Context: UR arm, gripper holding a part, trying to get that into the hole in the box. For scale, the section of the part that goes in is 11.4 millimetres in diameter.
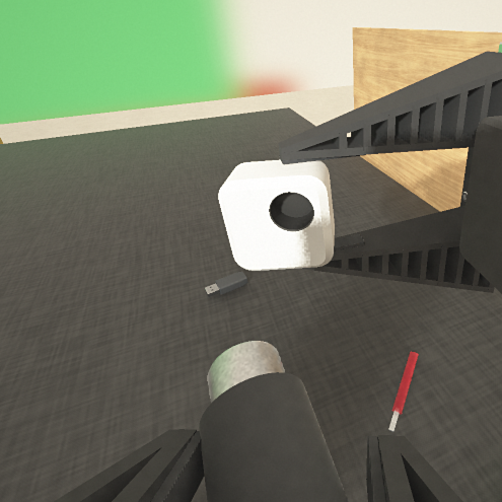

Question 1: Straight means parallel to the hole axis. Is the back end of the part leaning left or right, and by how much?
Right, 25°
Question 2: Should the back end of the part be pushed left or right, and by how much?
Left, 25°
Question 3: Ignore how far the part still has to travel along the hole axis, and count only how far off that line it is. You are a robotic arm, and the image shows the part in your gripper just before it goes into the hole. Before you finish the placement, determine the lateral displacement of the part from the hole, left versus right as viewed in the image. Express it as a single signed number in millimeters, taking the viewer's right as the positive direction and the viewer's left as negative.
-1 mm
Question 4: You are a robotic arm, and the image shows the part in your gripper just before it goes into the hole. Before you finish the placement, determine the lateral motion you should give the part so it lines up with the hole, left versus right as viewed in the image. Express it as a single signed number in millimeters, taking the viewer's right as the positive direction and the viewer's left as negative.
+1 mm
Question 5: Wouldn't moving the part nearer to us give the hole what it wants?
Yes
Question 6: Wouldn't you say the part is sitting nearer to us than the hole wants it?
No
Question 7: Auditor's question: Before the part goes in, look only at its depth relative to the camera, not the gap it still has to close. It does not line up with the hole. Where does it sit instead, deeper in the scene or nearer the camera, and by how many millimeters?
Deeper in the scene, 1 mm
